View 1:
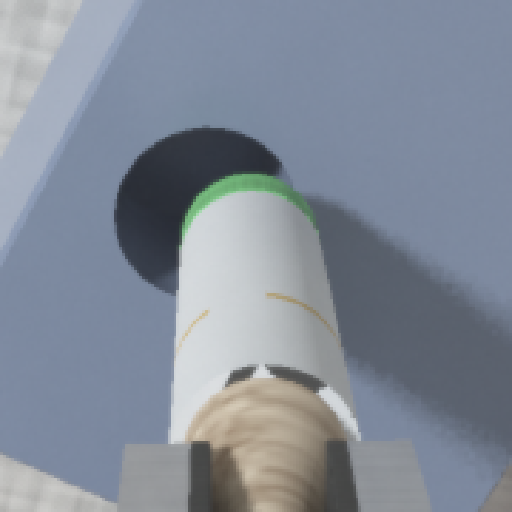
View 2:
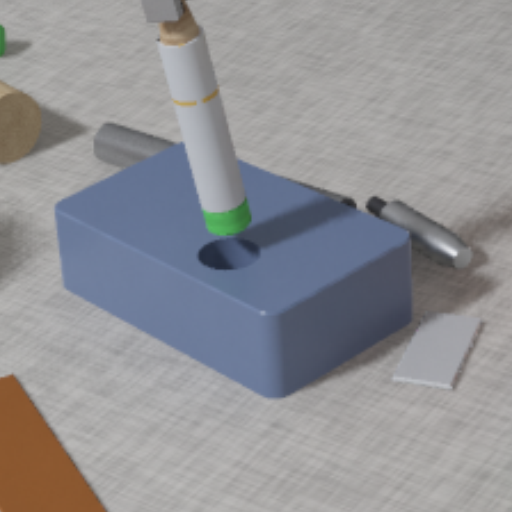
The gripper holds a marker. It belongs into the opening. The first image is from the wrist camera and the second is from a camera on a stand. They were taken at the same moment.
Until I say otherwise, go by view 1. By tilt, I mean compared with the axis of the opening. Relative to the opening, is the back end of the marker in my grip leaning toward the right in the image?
No
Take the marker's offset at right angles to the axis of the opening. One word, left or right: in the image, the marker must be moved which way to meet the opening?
left
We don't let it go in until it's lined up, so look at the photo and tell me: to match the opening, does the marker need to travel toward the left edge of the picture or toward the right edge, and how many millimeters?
Toward the left edge, 4 mm
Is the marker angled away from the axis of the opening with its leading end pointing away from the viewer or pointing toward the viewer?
away
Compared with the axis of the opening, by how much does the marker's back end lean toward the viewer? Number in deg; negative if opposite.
9
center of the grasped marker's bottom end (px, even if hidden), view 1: [249, 238]
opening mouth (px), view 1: [205, 215]
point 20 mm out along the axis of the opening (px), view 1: [225, 293]
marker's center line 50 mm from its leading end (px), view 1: [261, 399]
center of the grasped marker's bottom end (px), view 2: [230, 225]
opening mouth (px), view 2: [229, 253]
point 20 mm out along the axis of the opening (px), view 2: [224, 193]
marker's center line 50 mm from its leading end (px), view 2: [190, 75]
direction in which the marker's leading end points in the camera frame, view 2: [0.27, 0.83, 0.48]
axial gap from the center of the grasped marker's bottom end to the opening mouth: 8 mm
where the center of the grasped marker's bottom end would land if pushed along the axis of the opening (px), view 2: [231, 247]
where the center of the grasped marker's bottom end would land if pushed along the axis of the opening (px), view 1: [241, 210]
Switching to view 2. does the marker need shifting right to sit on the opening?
no
